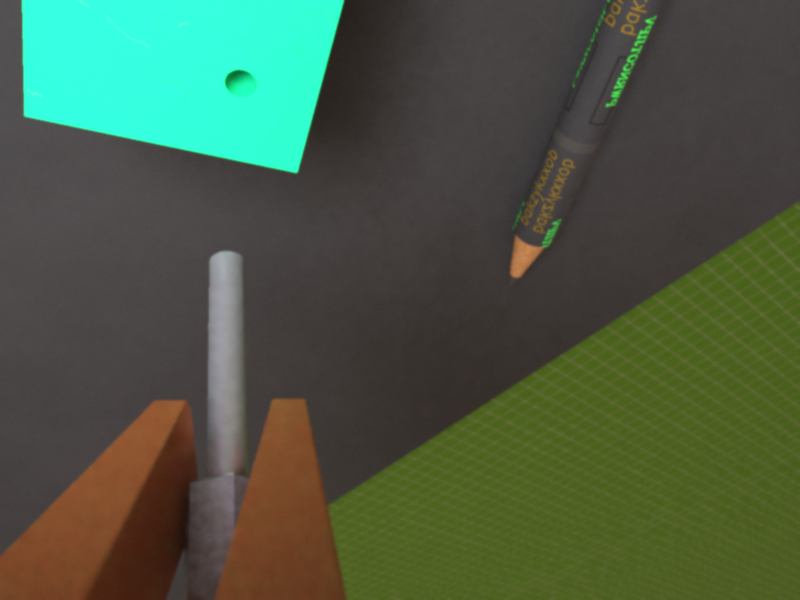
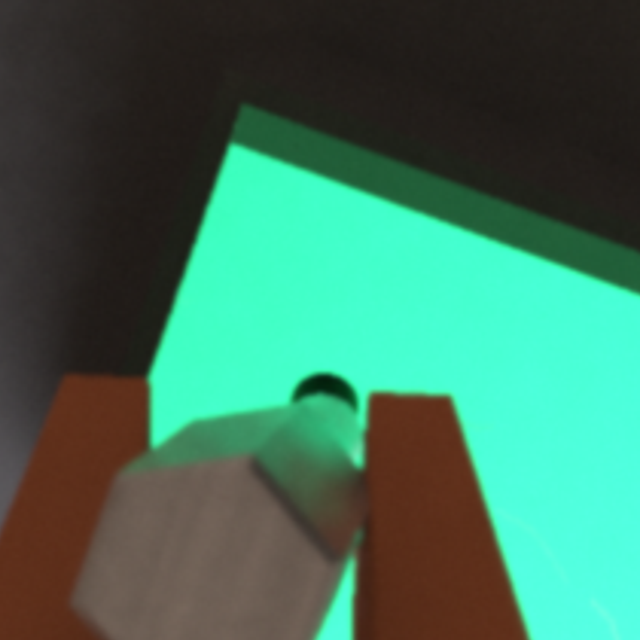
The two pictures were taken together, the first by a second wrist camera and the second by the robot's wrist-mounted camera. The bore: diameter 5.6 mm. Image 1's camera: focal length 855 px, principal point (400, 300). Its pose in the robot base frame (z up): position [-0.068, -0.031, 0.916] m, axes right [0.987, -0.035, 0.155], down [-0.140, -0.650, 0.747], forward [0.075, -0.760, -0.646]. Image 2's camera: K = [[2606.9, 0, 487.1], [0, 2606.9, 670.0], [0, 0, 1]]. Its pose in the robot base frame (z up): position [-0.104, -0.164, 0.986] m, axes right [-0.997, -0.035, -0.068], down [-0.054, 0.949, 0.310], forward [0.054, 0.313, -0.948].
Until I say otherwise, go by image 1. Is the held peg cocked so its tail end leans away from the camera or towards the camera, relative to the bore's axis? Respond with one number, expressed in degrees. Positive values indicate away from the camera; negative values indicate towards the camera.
+8
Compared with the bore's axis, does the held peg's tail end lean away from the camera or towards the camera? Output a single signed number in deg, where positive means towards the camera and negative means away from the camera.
-8
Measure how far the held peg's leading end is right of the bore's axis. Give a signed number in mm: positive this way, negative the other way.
+2.0
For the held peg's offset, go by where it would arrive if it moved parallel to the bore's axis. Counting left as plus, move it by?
2.0 mm
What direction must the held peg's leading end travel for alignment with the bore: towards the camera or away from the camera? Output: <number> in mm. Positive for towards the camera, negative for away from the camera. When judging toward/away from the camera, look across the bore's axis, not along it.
+7.3
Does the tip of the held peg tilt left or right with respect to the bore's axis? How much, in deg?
Left, 6°
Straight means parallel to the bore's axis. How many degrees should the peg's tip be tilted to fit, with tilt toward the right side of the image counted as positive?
6°
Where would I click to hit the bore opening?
(240, 83)
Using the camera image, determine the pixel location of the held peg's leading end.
(227, 258)
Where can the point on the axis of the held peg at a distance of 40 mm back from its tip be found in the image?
(227, 513)
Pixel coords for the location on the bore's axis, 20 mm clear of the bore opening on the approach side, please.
(229, 154)
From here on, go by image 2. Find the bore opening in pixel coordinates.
(324, 406)
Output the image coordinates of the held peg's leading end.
(322, 435)
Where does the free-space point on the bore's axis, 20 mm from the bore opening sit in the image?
(320, 478)
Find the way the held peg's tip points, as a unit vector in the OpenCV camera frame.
[0.01, -0.19, 0.98]
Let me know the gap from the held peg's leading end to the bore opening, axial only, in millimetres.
35.8 mm
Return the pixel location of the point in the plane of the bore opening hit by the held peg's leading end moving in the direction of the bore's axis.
(328, 311)
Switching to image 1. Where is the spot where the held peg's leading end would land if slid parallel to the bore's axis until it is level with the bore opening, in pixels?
(246, 119)
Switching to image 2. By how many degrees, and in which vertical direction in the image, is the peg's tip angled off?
10° down
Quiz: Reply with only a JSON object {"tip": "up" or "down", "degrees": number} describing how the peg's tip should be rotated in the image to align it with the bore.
{"tip": "up", "degrees": 10}
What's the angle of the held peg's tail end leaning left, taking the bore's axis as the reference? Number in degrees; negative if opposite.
+3
